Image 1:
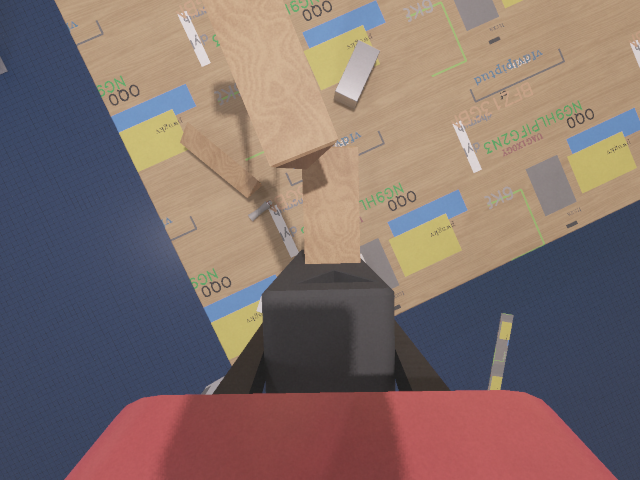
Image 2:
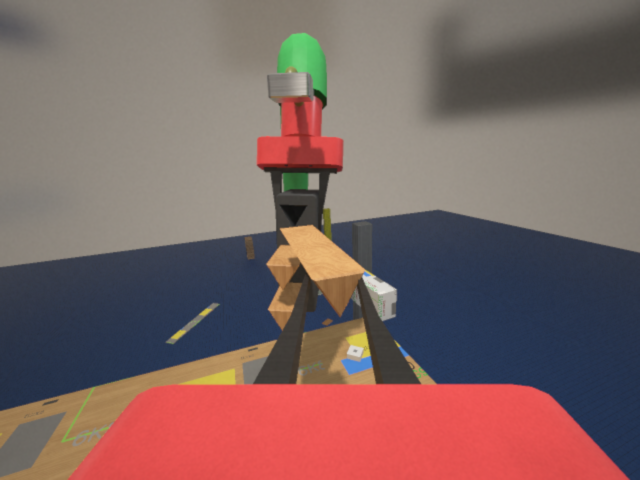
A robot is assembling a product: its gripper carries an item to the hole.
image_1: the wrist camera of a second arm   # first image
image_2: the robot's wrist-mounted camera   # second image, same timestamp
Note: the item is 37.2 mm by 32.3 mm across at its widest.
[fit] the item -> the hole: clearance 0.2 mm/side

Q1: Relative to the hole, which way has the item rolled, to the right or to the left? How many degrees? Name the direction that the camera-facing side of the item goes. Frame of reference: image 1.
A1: right, 3.4°
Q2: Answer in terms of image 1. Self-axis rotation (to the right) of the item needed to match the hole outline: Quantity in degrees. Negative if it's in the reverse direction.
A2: -3.4
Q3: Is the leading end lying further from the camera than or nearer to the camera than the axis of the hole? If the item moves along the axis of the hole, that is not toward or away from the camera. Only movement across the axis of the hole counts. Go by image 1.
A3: further
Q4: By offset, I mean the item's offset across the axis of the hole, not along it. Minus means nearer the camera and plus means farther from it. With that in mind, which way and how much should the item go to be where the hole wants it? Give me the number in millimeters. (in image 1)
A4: -15.9 mm
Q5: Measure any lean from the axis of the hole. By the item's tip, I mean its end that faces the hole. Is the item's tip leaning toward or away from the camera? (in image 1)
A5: It's leaning toward the camera.
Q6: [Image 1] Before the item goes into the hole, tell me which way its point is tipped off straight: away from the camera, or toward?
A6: Toward
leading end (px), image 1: (305, 160)
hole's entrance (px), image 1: (335, 277)
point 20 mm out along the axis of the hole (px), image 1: (334, 237)
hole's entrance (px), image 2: (293, 213)
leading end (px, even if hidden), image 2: (296, 235)
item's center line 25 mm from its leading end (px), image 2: (301, 241)
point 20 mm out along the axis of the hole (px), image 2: (290, 215)
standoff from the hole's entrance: 61.4 mm
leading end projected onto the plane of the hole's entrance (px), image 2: (303, 224)
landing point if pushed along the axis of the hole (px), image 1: (309, 272)
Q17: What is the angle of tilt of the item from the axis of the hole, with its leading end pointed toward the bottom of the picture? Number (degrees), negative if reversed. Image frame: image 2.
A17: -1.5
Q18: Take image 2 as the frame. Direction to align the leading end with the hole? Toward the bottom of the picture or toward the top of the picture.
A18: up
